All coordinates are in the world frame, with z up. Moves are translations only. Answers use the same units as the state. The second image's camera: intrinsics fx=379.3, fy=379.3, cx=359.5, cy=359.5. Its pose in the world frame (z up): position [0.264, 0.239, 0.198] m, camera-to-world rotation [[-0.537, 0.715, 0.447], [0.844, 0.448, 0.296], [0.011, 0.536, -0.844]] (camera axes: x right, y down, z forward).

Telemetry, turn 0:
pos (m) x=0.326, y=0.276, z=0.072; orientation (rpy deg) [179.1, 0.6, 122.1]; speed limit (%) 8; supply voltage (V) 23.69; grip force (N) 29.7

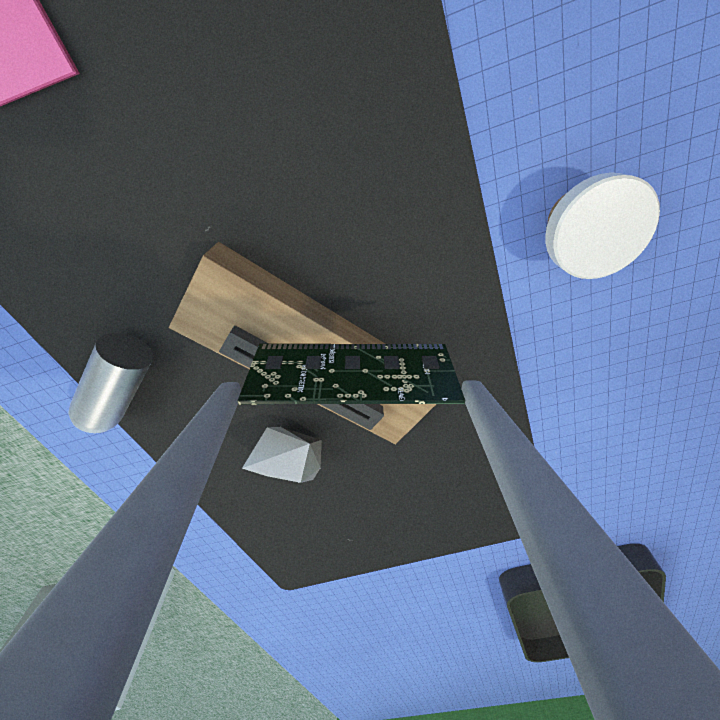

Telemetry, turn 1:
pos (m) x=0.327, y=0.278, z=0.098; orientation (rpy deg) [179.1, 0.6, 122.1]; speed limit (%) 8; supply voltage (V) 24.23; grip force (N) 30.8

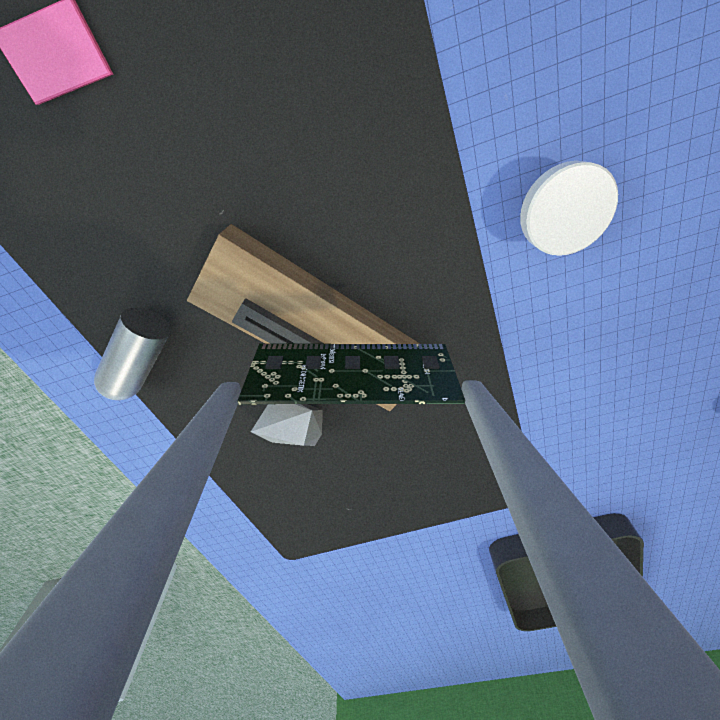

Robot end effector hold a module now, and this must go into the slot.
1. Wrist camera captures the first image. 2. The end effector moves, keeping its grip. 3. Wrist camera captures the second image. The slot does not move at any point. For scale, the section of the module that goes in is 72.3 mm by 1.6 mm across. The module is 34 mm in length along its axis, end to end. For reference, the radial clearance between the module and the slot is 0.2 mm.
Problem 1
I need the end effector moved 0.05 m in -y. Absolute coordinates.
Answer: x=0.327, y=0.228, z=0.098
